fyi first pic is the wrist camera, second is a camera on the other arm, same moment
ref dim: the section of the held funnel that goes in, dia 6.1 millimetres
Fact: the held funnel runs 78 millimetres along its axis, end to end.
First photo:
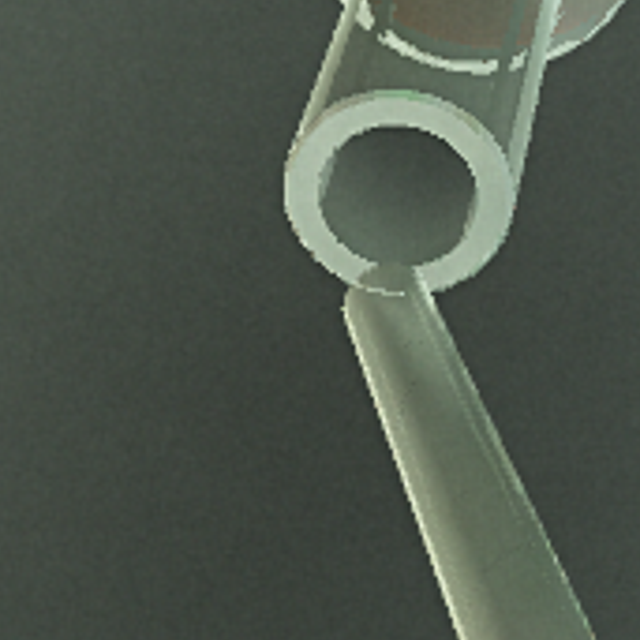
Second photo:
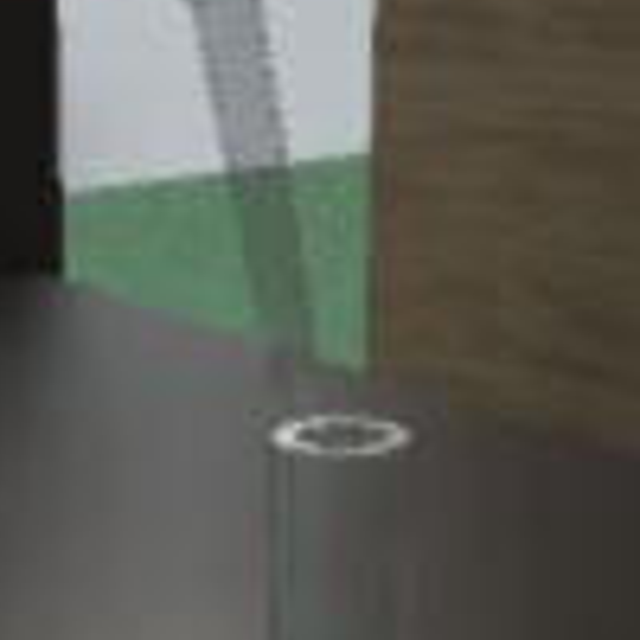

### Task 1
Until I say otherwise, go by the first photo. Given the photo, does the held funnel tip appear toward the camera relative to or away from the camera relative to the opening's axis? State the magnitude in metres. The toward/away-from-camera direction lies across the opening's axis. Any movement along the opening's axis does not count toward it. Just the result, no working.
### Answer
Away, 0.0047 m
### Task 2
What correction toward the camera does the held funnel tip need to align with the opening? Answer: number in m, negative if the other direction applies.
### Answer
0.0047
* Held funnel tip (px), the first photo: (385, 302)
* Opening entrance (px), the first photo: (398, 196)
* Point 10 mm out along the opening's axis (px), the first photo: (372, 285)
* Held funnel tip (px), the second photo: (299, 392)
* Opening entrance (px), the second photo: (341, 435)
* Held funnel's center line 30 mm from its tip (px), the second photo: (247, 115)
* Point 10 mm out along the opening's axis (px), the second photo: (344, 334)
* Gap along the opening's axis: 0.0037 m
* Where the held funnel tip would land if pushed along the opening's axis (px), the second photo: (299, 428)
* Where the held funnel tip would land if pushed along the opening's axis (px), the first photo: (394, 269)
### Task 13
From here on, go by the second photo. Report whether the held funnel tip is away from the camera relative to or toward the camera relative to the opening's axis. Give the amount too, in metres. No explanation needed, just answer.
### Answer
Away, 0.0025 m
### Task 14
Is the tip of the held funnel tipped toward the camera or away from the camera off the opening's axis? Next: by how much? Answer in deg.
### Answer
Away, 18°
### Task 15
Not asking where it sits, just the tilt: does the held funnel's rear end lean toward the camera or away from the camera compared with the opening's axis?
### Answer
Toward
